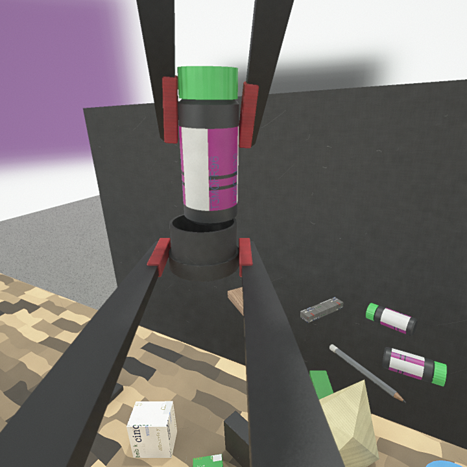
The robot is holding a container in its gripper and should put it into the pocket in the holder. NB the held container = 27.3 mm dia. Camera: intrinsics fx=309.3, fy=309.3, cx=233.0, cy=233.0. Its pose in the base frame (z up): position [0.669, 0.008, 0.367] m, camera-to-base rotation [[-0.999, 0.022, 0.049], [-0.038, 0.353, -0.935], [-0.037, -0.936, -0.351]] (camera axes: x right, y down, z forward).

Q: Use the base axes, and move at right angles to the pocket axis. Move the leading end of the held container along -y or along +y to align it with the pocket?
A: +y

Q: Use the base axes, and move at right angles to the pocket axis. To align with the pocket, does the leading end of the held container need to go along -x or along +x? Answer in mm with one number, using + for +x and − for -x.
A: +3

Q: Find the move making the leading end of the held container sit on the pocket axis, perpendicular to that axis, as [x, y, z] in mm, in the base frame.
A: [3.3, 5.4, 0.1]

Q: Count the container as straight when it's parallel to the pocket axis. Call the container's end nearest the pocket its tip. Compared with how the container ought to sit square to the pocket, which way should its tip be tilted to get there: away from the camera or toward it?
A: Toward it

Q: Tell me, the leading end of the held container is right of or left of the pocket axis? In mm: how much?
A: 4 mm right

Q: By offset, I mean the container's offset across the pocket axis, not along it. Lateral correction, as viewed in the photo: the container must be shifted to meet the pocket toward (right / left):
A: Left

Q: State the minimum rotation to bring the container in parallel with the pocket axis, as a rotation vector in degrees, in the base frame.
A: [4, 0, 0]
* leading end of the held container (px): [210, 216]
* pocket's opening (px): [203, 221]
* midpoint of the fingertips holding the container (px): [208, 143]
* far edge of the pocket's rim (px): [203, 212]
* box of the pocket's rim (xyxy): [172, 212, 234, 232]
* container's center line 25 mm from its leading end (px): [209, 168]
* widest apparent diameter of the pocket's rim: 62 px
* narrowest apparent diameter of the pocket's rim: 20 px
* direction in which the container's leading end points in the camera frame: [-0.01, 0.90, 0.43]

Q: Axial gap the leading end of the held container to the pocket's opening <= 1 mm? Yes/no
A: yes
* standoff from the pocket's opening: 1 mm
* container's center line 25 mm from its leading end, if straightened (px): [210, 167]
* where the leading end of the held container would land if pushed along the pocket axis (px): [211, 218]
